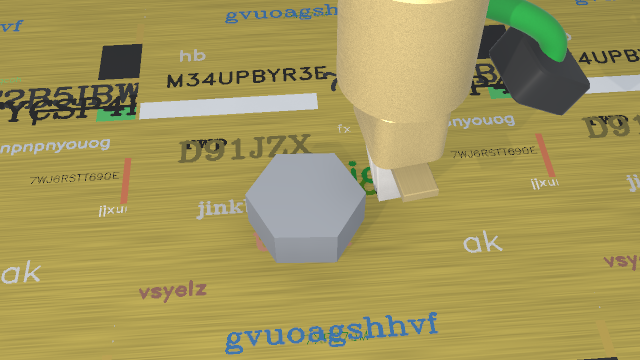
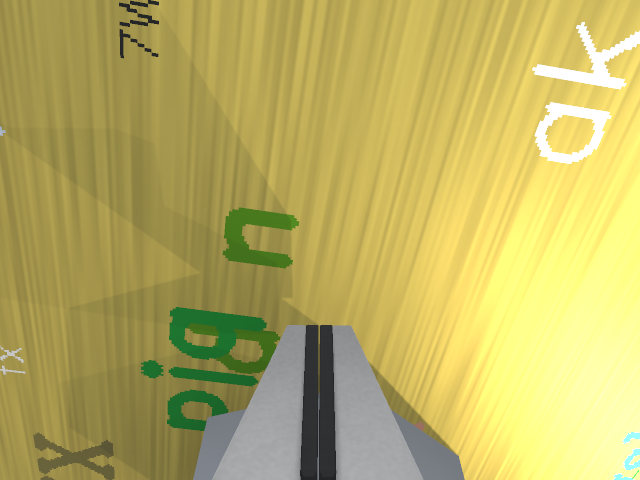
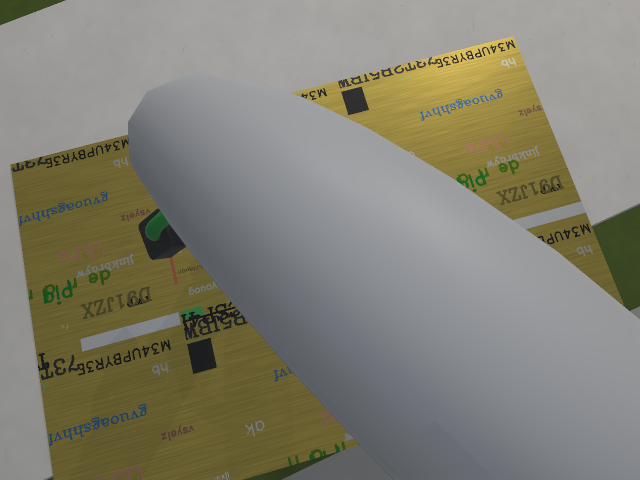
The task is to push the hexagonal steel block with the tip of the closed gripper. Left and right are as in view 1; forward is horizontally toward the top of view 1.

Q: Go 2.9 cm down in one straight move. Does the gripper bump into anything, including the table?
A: Yes.
